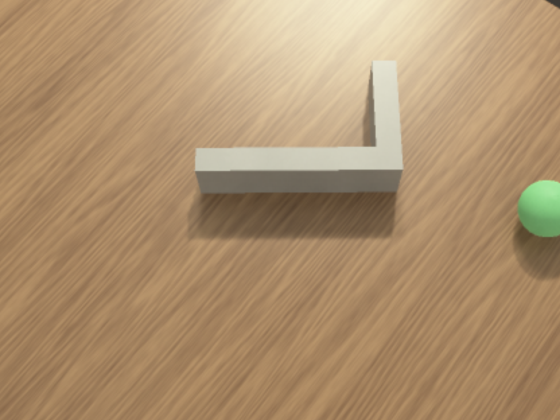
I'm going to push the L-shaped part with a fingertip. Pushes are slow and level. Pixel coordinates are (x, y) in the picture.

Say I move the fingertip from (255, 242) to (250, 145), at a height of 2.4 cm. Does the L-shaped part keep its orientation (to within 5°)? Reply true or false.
false
